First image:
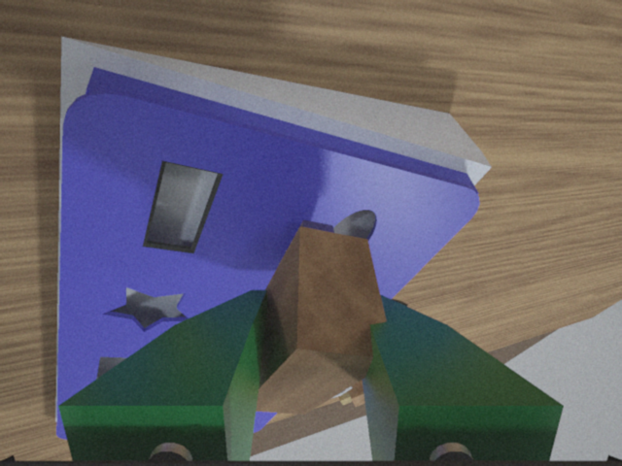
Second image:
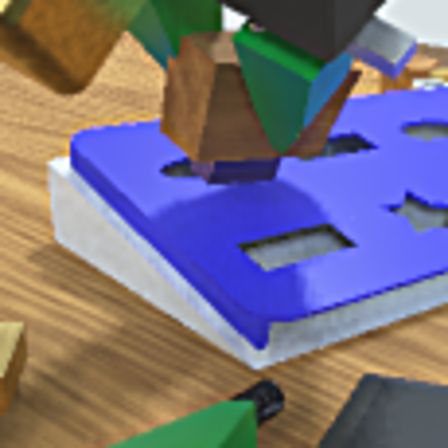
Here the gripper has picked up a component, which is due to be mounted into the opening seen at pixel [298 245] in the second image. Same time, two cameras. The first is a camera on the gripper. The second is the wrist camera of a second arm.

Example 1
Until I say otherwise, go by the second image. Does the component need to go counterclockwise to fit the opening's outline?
No
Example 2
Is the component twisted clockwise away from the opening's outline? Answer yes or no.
No
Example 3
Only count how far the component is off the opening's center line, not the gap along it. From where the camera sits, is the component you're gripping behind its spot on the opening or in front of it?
Behind
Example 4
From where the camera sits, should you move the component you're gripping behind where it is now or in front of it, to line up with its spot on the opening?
In front
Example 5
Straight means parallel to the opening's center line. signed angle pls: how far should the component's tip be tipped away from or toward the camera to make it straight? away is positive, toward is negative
+1.6°
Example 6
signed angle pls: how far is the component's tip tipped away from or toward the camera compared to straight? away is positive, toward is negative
-1.6°
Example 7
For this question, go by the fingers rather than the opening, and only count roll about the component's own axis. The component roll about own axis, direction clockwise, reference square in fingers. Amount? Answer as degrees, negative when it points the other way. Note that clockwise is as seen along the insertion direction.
+18.7
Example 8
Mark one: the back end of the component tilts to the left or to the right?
right
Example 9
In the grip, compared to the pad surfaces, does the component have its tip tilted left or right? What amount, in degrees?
0.0 degrees
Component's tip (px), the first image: [303, 246]
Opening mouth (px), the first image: [179, 212]
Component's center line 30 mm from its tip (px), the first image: [302, 350]
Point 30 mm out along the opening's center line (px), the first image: [172, 316]
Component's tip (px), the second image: [233, 175]
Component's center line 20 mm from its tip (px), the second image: [253, 114]
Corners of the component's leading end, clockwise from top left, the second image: [191, 171], [256, 166], [273, 179], [208, 185]
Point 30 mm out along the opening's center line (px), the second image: [315, 144]
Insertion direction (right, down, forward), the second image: [-0.21, 0.83, 0.52]
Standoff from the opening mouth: 3.9 mm
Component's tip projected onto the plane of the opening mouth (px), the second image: [232, 187]
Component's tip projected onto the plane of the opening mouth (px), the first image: [301, 235]
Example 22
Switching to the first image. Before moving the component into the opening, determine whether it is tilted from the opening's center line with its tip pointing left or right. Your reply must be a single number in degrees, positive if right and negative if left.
+8.0
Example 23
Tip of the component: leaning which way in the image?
Right
